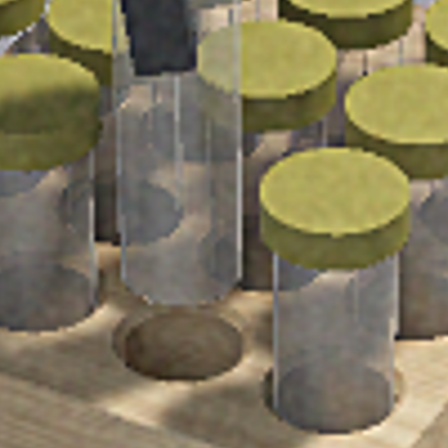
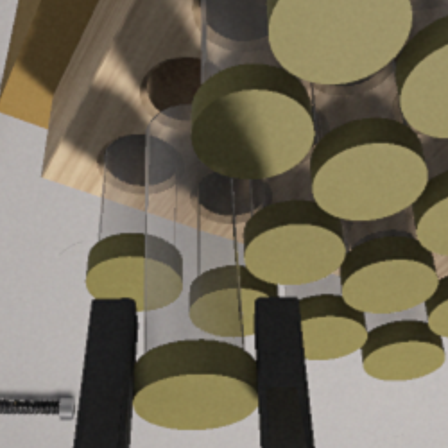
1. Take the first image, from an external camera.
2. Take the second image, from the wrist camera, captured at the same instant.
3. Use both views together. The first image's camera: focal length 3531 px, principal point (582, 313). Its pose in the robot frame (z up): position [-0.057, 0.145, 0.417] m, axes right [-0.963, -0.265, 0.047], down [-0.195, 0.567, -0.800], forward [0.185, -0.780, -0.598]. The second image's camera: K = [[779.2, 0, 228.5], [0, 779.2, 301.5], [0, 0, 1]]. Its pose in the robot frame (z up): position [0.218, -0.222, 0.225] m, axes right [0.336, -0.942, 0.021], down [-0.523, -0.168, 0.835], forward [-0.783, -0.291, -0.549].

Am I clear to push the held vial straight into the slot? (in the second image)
Yes. It's lined up and straight, so push it straight in.
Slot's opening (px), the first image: (183, 339)
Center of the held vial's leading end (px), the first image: (182, 276)
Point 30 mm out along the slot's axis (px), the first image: (179, 177)
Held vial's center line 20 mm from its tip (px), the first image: (179, 164)
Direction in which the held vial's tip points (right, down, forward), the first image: [-0.04, 0.82, 0.57]
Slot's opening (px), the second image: (187, 95)
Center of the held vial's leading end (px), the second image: (187, 133)
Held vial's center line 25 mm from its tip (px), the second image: (190, 222)
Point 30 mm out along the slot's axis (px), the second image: (186, 196)
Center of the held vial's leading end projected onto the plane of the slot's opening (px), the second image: (187, 95)
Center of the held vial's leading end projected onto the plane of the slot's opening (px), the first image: (183, 339)
